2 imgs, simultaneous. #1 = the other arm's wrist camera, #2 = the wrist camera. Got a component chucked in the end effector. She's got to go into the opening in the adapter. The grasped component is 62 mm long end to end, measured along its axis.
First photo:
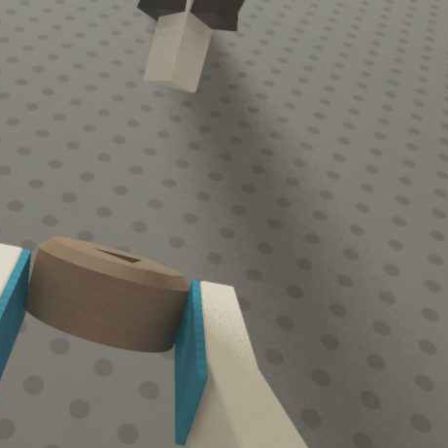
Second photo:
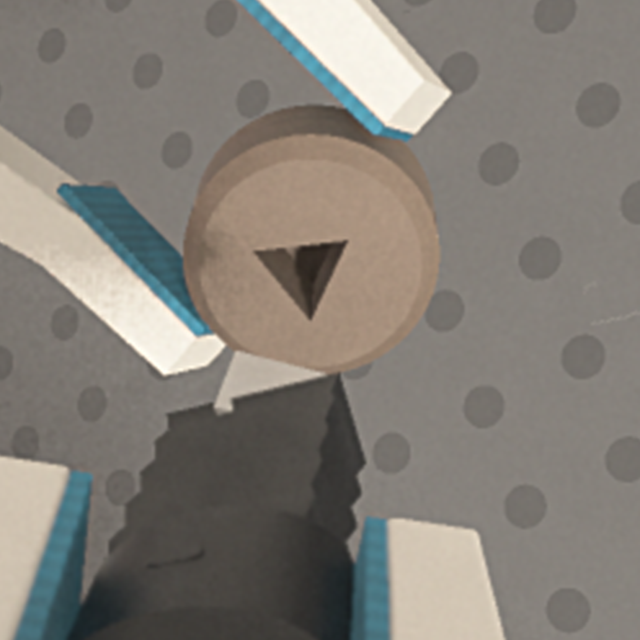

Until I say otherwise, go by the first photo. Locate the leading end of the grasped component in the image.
(169, 85)
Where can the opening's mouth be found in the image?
(121, 256)
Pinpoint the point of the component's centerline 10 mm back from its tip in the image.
(182, 36)
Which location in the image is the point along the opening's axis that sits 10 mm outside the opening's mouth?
(134, 213)
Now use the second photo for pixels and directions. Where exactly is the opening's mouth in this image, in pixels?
(303, 271)
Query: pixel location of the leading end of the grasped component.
(280, 389)
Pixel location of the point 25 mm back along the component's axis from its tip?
(252, 486)
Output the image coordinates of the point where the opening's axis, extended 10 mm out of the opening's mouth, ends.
(301, 301)
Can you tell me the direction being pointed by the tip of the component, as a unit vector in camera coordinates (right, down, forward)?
[0.15, -0.45, 0.88]
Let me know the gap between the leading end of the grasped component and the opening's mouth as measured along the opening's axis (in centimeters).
3.84
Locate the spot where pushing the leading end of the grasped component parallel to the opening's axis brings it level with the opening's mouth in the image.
(294, 259)
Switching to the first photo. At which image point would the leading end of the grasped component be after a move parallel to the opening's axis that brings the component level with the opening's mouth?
(119, 257)
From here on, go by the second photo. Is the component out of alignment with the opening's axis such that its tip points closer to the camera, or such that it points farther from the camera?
farther
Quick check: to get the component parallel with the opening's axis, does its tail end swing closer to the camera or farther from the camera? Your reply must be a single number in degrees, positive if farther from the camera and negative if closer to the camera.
5
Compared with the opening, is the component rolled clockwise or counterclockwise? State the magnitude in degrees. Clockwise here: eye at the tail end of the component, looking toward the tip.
21° clockwise
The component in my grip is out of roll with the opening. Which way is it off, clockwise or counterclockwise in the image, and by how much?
Clockwise, by 21°.
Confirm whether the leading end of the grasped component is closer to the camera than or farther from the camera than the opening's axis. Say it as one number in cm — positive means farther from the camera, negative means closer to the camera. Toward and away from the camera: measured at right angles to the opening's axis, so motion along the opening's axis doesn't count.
-0.16
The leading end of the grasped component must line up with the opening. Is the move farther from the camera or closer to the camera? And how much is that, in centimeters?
0.16 cm farther
